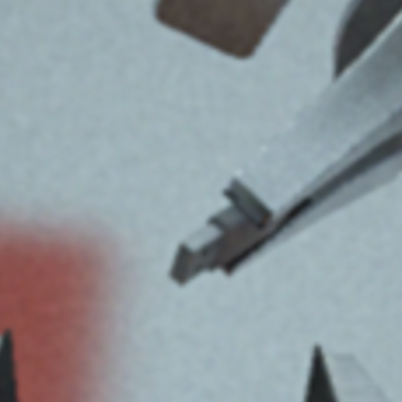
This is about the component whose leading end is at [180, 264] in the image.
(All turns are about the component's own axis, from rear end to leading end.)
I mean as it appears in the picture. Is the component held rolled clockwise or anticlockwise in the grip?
Anticlockwise
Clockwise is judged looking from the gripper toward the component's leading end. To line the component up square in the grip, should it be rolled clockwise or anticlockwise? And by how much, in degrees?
Anticlockwise, 10°
